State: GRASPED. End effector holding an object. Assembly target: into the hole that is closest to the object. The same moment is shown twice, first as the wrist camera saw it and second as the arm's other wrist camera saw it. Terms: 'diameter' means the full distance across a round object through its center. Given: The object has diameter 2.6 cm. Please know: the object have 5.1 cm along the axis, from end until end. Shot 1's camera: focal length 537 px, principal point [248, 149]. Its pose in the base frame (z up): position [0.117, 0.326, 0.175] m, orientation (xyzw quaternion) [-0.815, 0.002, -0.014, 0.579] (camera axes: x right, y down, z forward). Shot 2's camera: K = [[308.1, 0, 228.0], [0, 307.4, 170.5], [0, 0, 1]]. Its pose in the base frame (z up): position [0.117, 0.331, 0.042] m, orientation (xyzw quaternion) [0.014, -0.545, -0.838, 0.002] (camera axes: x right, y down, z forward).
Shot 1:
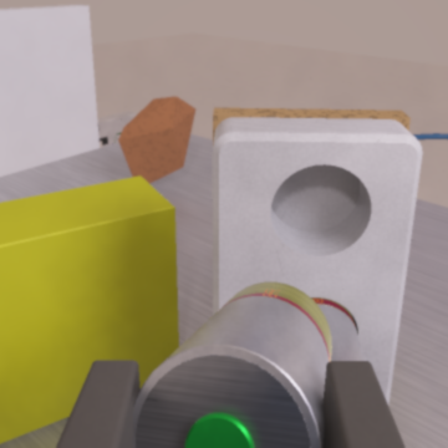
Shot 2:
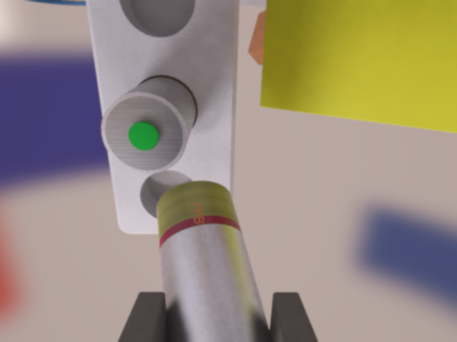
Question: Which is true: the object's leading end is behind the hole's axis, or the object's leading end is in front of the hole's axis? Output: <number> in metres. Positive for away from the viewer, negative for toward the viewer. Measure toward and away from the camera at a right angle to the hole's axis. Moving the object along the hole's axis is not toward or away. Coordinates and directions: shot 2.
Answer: -0.0187
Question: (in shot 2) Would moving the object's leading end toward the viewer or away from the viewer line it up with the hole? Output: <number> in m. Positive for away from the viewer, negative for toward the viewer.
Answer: 0.0187
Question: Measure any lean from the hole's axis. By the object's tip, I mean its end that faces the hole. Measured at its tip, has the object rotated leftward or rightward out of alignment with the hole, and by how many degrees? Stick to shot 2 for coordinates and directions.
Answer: Leftward, 17.2°
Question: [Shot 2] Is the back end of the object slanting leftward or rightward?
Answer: It slants rightward.
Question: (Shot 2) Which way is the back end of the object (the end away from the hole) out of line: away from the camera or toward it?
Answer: Away from the camera
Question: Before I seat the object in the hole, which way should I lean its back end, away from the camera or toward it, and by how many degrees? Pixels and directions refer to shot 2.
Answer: Toward the camera, by 19.9 degrees.
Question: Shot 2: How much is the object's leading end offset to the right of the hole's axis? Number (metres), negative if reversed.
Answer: 0.0103
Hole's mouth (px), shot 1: [321, 211]
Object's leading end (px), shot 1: [272, 341]
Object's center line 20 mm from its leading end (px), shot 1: [258, 371]
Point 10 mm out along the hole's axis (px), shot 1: [326, 229]
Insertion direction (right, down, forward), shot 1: [-0.02, -0.33, 0.94]
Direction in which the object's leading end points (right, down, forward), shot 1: [0.18, 0.07, 0.98]
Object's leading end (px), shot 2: [195, 204]
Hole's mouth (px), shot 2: [169, 197]
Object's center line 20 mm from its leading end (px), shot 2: [204, 257]
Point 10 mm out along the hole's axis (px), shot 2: [166, 208]
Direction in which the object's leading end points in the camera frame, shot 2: [-0.21, -0.72, 0.66]
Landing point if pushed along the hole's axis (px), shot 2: [201, 166]
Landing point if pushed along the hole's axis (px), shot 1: [265, 261]
